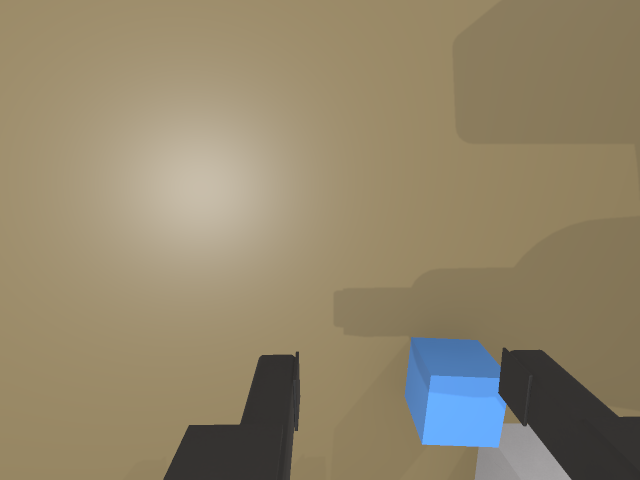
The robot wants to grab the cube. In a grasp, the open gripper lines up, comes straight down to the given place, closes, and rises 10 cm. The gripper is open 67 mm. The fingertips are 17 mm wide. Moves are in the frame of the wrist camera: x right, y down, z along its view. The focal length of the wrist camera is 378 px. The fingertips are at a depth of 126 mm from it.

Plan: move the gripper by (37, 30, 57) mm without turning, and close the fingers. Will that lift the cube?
Yes.

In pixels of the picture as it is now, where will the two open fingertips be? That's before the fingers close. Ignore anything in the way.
(382, 394) and (520, 391)

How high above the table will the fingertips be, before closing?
10 mm

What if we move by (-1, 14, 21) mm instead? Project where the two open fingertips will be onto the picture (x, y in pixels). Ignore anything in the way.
(300, 390) and (471, 386)

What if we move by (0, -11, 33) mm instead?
(303, 321) and (463, 318)

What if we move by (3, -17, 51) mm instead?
(311, 298) and (453, 295)
